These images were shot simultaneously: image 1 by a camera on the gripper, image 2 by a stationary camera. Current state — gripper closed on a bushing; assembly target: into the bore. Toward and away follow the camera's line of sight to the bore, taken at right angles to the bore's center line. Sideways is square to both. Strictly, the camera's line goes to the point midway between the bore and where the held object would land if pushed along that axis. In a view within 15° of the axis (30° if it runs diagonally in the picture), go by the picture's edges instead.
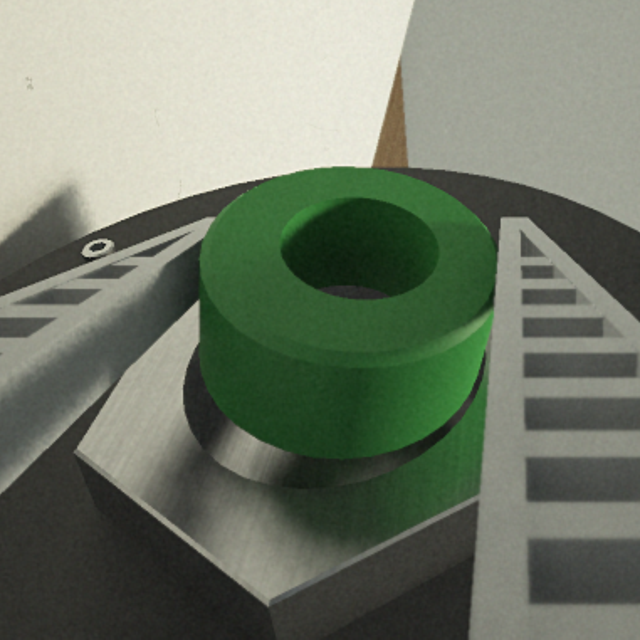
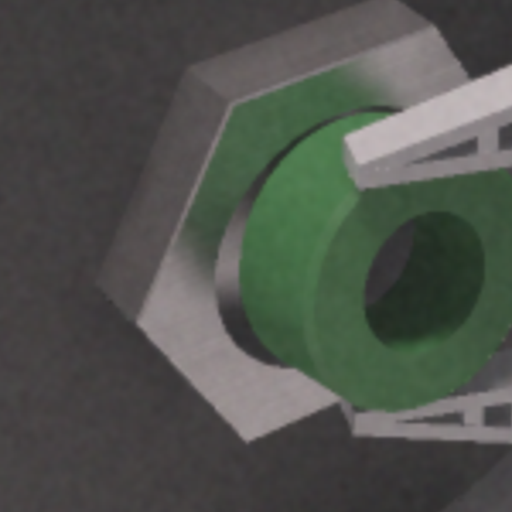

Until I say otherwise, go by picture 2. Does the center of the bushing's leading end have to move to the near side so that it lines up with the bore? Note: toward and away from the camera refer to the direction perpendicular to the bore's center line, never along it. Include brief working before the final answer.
Picture 2: leading end at (355, 244), bore at (339, 239)
Picture 1: leading end at (348, 335), bore at (341, 352)
Let g be the gap along the axis, d the offset away from picture 2's camera, and s the offset downward in picture 2
s ≈ -0.8 mm
In picture 2 it looks 2.0 mm out along the axis: 0.74 g + 0.68 d = 2.0
In picture 1 it looks 1.1 mm across the axis (right is positive): -0.93 d - 0.37 s = 1.1
Solving: g = 3.5 mm, d = -0.9 mm
So: No

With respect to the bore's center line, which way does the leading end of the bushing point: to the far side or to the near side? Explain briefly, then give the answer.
Leading end at (355, 244)
10 mm back along its center line: (397, 267)
If it were straight, that would be at (397, 278)
The difference has a component of 6.8 px to the near side
At about 4.92 px/mm, that's 6.8 / 4.92 = 1.4 mm
Its back end leans asin(1.4 / 10) = 8° that way, so its leading end points to the far side
So: Far side

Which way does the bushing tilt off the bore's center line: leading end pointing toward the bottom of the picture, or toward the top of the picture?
Down
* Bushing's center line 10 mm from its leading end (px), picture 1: (356, 281)
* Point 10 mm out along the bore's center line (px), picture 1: (335, 299)
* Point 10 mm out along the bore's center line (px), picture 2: (382, 274)
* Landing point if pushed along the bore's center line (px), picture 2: (340, 232)
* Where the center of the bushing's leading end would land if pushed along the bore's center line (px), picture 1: (349, 353)
